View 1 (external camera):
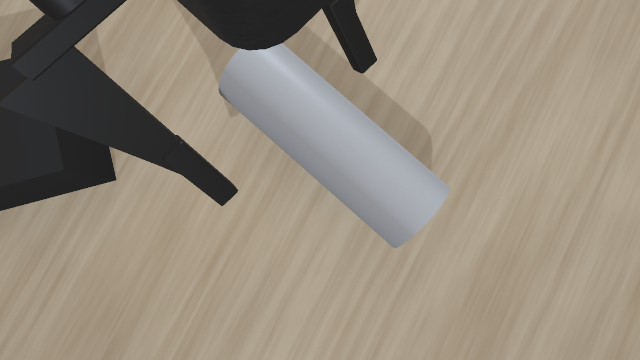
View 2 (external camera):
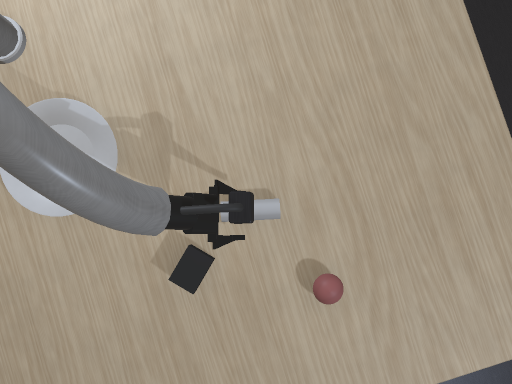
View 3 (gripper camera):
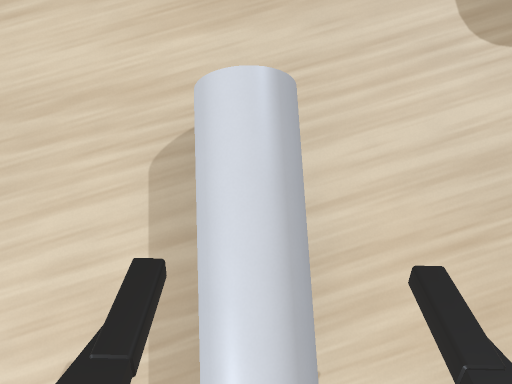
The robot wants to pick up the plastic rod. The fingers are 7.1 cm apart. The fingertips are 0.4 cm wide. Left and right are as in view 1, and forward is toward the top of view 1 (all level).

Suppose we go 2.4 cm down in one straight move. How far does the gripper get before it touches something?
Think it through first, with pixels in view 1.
Path of the gripper's tip: (297, 128) to (300, 140)
Height above the table: 4.1 cm to 1.7 cm
Nothing is in the way.
Answer: All the way
